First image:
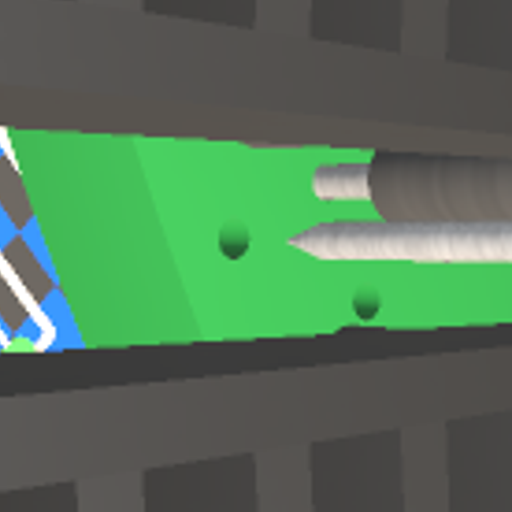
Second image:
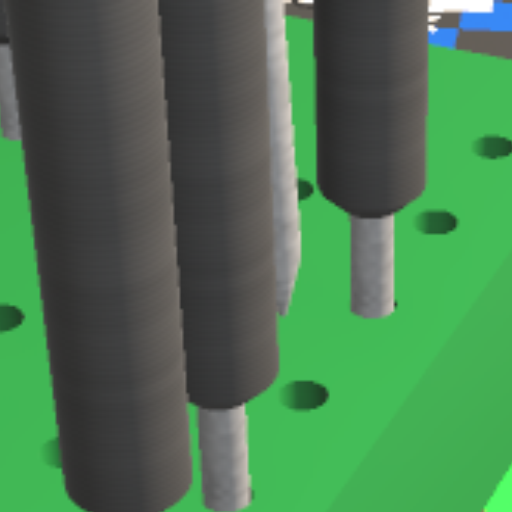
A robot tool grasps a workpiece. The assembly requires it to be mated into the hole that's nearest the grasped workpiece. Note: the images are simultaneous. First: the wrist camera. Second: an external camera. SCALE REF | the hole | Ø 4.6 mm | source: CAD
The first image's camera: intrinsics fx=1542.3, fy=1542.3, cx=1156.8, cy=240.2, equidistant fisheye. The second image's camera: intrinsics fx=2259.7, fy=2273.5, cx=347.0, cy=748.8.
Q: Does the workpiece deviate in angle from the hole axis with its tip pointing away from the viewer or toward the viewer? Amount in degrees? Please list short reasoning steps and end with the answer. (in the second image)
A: Tip at x=283, y=315
10 mm back along its center line: x=275, y=213
If it were straight, that would be at x=279, y=214
The difference has a component of 1.9 px away from the viewer
At about 6.27 px/mm, that's 1.9 / 6.27 = 0.3 mm
Its rear end leans asin(0.3 / 10) = 2° that way, so its tip points toward the viewer
So: 2° toward
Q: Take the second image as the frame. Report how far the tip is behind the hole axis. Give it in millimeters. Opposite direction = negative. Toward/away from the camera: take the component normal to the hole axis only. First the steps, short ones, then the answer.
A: The second image: tip at x=283, y=315, hole at x=303, y=395
The first image: tip at x=289, y=240, hole at x=234, y=238
Let g be the gap along the axis, d the offset away from the second image's camera, and s the offset to the right in the second image
s ≈ -1.5 mm
In the second image it looks 7.0 mm out along the axis: 0.81 g + 0.58 d = 7.0
In the first image it looks 0.1 mm across the axis (down is positive): 0.62 d + 0.79 s = 0.1
Solving: g = 7.2 mm, d = 2.1 mm
So: 2.1
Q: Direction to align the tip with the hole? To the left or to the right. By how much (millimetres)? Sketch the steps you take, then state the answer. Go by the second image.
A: Tip at x=283, y=315, hole at x=303, y=395
Gap along the axis ≈ 7.1 mm
Pushed straight in, it lands at x=285, y=382
Its miss has a component of 16.7 px to the left
Scale that way ≈ 11.1 px/mm
Offset = 16.7 / 11.1 = 1.5 mm
So: 1.5 mm right
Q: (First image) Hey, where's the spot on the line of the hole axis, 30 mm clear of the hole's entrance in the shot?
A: x=411, y=241
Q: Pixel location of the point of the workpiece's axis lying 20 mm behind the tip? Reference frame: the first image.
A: x=416, y=240
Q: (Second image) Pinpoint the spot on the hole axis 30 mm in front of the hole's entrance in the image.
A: x=293, y=86
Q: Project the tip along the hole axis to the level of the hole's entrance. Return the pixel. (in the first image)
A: x=251, y=240
